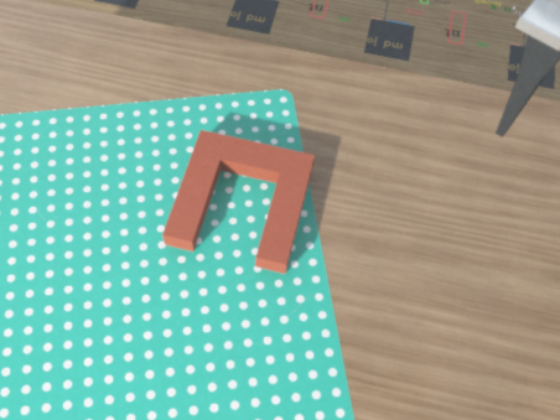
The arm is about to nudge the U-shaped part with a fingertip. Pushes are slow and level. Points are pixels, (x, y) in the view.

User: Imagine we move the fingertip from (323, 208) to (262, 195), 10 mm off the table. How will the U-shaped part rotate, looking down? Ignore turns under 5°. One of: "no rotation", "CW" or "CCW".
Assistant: no rotation
